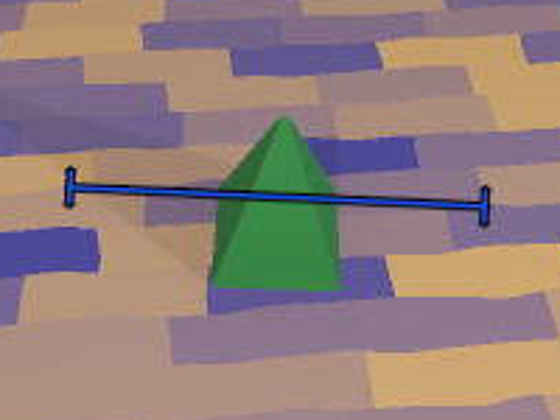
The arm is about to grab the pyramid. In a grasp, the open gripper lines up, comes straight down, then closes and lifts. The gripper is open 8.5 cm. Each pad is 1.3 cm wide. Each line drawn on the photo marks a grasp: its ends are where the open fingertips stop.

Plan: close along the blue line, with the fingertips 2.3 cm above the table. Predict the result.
It's held firmly, and lifts cleanly.
